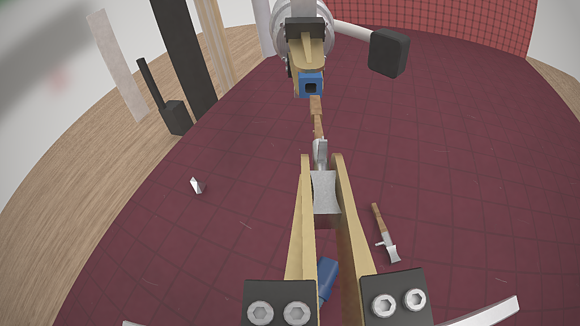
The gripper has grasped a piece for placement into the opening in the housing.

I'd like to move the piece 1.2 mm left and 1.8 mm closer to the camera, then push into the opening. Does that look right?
Yes. It's already straight, so go ahead.

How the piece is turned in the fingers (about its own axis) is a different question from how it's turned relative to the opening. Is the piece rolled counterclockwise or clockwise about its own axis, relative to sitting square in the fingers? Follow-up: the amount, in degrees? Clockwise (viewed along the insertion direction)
Hard to tell from this view: probably between 11 degrees clockwise and 18 degrees counterclockwise. A closer look or another angle would help.

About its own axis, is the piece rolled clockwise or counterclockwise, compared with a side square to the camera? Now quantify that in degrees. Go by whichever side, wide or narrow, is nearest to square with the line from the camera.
Unclear from this view: probably between 12 degrees clockwise and 16 degrees counterclockwise. I'd look again from closer, or from another side.

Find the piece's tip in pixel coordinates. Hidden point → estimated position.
(314, 99)

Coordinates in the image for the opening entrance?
(310, 88)

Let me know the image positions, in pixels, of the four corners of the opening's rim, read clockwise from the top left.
(305, 83), (316, 83), (316, 92), (305, 92)

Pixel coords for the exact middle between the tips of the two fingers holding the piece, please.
(319, 161)

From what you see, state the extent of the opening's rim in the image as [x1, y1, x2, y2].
[305, 83, 316, 92]

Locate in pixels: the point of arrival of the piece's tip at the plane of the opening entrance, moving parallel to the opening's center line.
(313, 90)

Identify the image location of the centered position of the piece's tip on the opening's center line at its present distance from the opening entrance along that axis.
(312, 96)

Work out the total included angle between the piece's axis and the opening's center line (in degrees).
1
